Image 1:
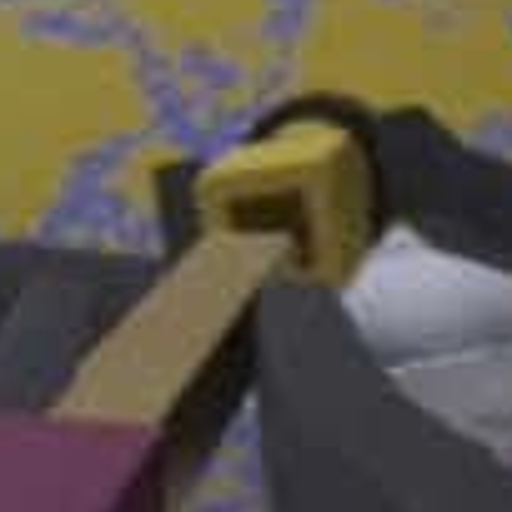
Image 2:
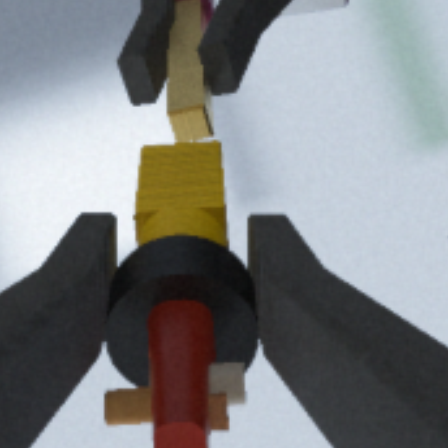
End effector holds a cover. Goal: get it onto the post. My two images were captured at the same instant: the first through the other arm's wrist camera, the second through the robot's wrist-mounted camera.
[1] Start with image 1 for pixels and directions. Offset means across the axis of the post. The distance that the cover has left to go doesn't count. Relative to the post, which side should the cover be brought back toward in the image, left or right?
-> Right
